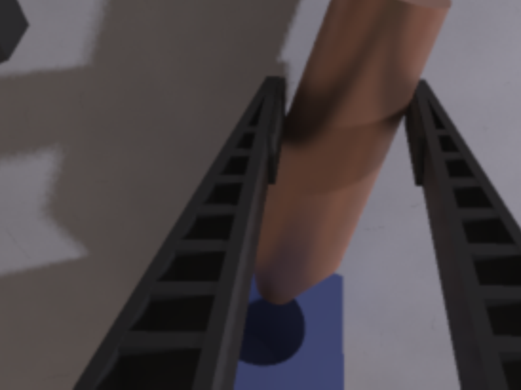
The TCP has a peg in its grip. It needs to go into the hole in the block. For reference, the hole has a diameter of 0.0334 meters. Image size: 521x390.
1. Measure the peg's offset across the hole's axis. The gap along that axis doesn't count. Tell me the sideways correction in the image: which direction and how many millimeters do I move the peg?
Left, 2 mm

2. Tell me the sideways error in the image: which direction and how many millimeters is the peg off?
Right, 2 mm

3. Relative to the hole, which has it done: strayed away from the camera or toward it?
toward

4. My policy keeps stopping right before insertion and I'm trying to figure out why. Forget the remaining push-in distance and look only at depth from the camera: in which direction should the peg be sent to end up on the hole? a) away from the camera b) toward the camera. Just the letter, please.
a

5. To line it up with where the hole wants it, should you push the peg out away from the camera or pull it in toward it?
Push out
